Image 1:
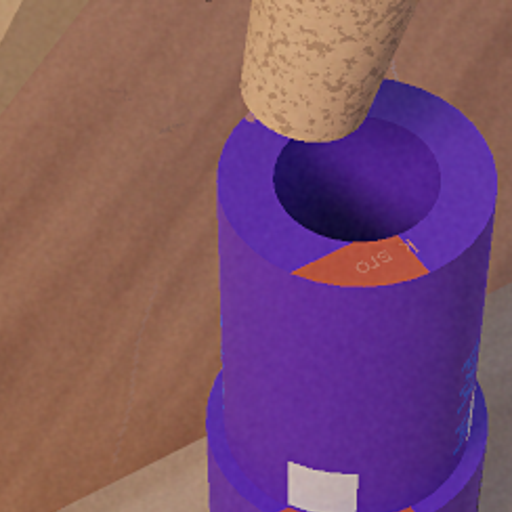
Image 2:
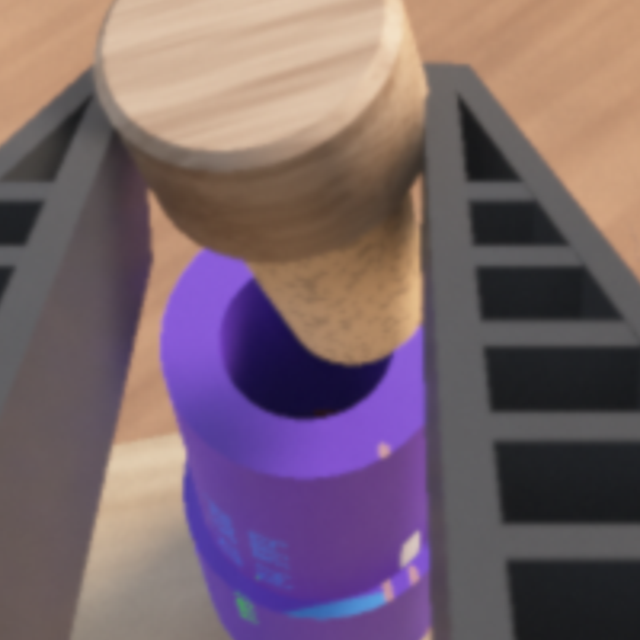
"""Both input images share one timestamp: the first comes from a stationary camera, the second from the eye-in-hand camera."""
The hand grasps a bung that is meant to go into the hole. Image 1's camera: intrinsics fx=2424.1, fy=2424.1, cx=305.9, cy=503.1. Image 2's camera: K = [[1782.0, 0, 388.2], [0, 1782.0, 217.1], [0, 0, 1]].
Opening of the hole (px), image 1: [357, 177]
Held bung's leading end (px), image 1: [304, 93]
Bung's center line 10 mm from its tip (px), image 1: [326, 17]
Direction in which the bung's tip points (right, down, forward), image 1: [-0.20, 0.56, 0.80]
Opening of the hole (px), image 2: [307, 337]
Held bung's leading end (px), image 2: [358, 299]
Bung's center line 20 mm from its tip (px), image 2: [308, 180]
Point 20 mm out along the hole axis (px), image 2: [297, 241]
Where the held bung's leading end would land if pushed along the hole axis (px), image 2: [360, 354]
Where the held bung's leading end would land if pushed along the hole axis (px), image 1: [303, 179]
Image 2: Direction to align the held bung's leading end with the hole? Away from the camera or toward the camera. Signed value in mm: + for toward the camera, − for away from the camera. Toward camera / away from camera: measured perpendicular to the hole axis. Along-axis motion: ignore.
-2
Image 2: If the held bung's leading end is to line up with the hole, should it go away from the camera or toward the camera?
Away
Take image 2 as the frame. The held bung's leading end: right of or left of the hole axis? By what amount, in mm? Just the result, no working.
5 mm right
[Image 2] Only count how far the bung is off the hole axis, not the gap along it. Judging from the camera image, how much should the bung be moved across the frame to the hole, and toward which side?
5 mm toward the left
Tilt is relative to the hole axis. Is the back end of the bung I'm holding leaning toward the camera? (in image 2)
No.
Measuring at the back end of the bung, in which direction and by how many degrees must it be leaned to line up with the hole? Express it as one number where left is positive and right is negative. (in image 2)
-10°
